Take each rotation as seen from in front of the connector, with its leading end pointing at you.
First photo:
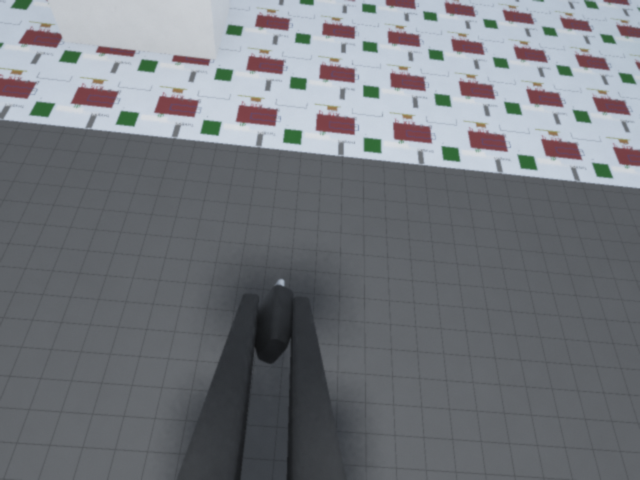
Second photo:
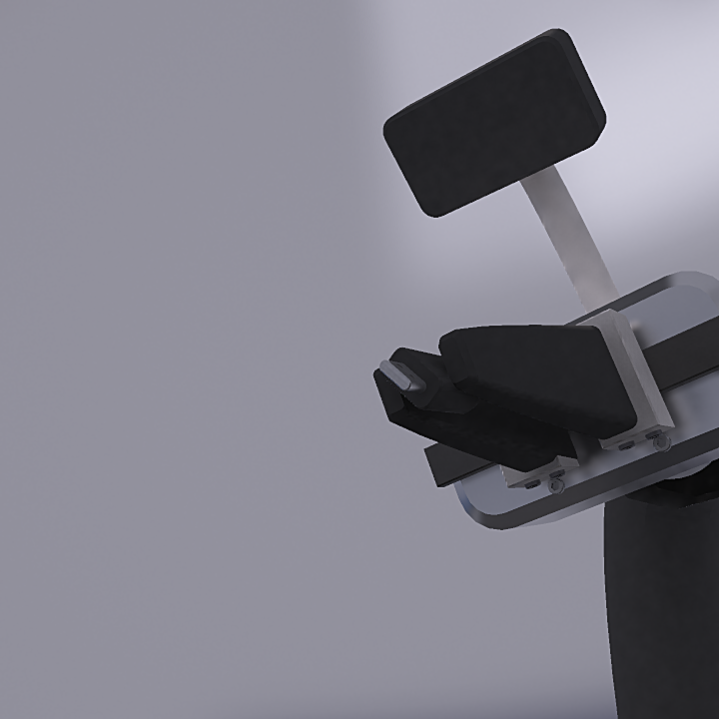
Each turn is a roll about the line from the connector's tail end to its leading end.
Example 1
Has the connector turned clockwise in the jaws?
no

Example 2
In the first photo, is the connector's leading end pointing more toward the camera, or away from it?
away

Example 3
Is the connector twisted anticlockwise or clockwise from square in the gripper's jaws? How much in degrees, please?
29° anticlockwise
